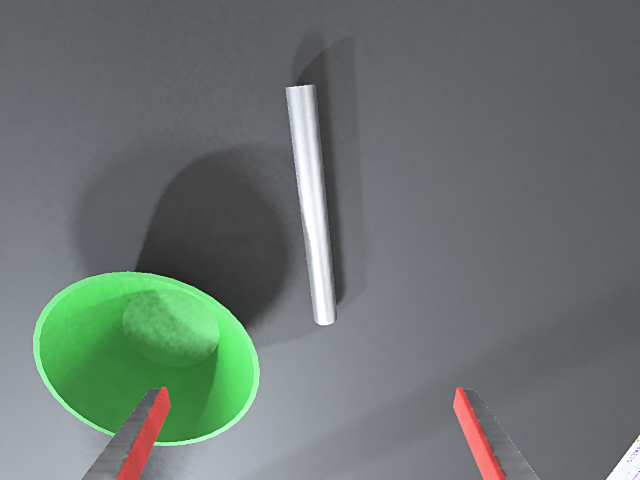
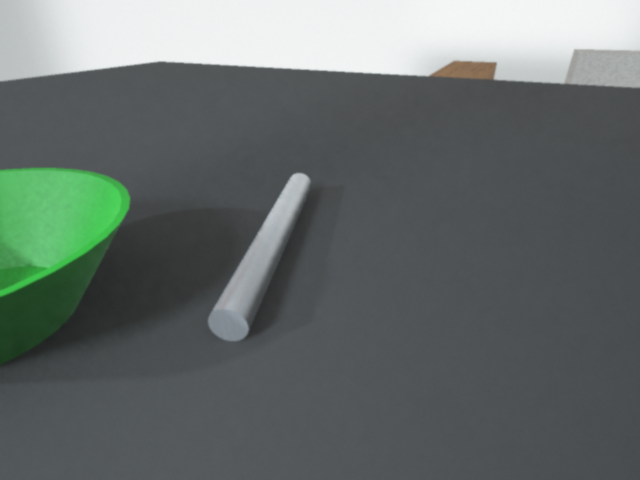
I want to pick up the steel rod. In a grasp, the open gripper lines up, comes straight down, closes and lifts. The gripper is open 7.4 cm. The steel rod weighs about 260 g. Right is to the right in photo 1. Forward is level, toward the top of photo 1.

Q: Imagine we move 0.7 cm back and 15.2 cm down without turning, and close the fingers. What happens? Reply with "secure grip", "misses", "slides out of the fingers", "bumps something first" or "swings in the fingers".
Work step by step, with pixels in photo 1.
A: Open fingertips: (256, 218) and (372, 219)
Their height above the table: 0.6 cm
Way in: clear.
The fingers overlap it by 1.1 cm from their tips.
Width at the pads: 1.6 cm
Once gripped, the pads press on it about 5° from head-on.
Weight: about 260 g
Center of mass: (314, 216), 0.2 cm horizontally from the middle of where it's gripped
The pads can hold that.
Answer: secure grip

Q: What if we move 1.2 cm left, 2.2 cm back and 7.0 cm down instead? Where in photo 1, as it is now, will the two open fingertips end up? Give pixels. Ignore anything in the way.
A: (206, 312) and (369, 313)

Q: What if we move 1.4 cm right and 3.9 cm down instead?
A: (249, 308) and (457, 309)

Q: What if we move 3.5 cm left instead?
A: (33, 397) and (321, 397)

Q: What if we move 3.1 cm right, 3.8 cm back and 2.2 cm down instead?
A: (297, 429) and (506, 429)
